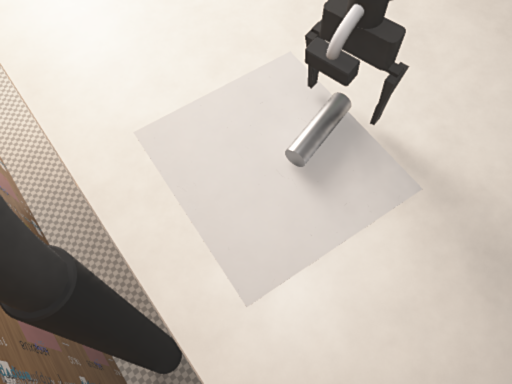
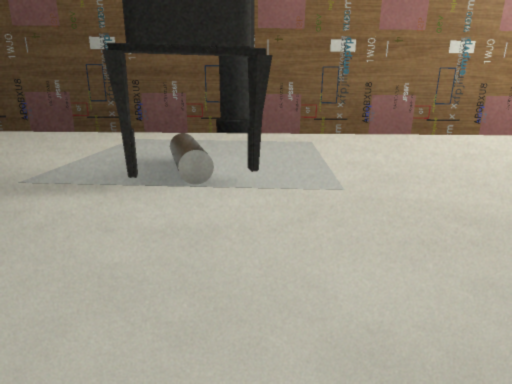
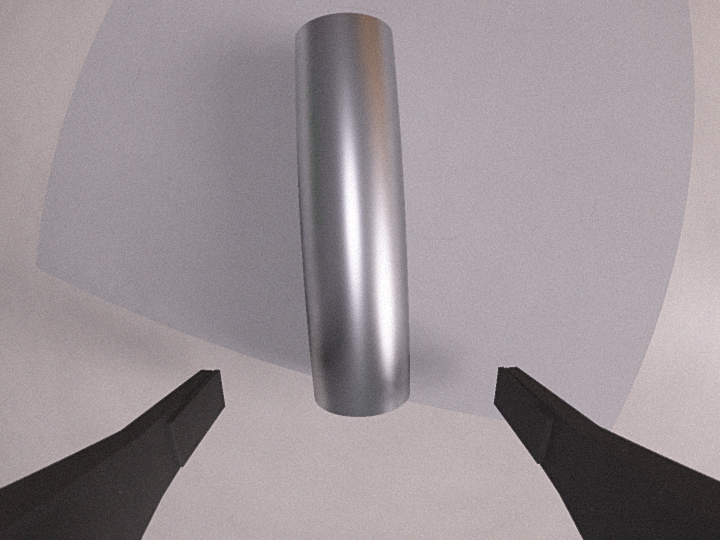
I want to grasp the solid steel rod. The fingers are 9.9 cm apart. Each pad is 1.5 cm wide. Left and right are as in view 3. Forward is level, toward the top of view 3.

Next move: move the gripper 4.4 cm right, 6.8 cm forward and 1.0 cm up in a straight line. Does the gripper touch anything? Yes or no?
Yes
